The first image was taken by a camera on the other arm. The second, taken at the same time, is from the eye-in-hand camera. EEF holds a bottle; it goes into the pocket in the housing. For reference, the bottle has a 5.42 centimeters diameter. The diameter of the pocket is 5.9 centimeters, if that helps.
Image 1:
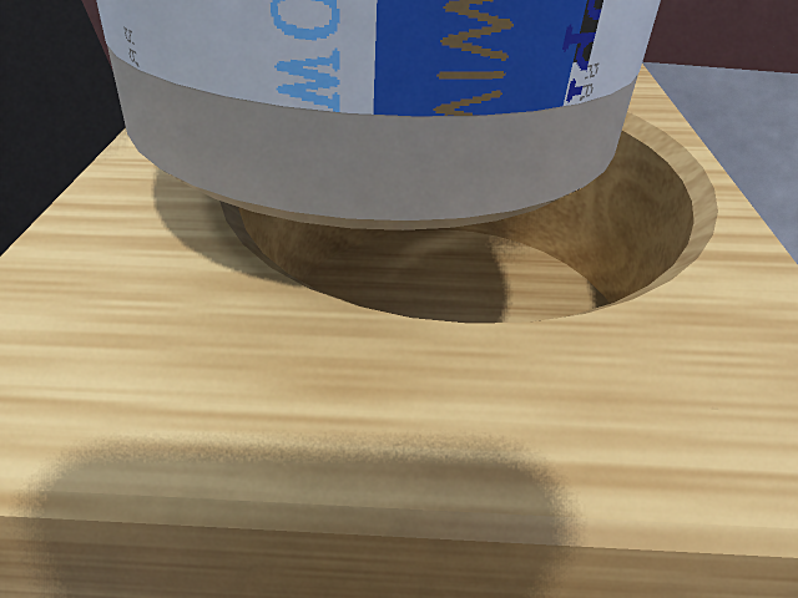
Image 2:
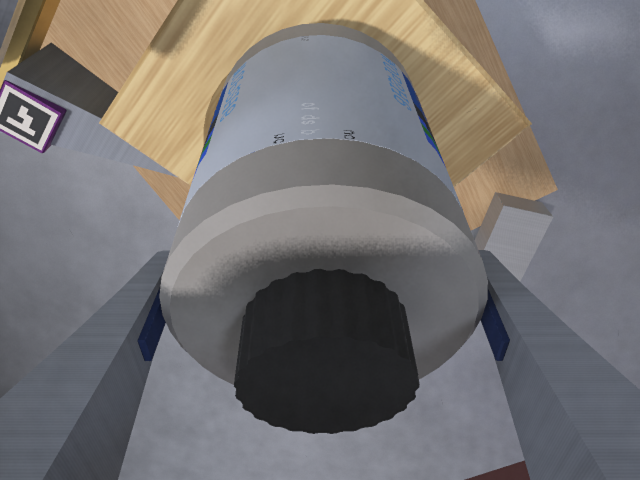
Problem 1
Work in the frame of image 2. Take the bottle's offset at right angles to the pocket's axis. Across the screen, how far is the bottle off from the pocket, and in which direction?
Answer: 2.8 mm to the right

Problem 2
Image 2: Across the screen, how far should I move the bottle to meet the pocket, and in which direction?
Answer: 2.8 mm to the left

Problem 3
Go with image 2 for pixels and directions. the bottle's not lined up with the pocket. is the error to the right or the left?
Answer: to the right

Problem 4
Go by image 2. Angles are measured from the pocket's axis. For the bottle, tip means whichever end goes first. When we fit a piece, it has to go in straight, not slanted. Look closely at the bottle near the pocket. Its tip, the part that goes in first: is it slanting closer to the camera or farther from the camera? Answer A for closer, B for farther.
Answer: A

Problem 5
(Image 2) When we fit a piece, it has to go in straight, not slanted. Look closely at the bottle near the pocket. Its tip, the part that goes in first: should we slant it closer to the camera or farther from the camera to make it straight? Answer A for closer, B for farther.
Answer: B

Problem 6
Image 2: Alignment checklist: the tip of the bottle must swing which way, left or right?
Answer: right

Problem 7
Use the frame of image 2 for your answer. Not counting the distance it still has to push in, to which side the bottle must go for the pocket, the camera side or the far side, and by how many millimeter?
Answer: To the far side, 11.6 mm.
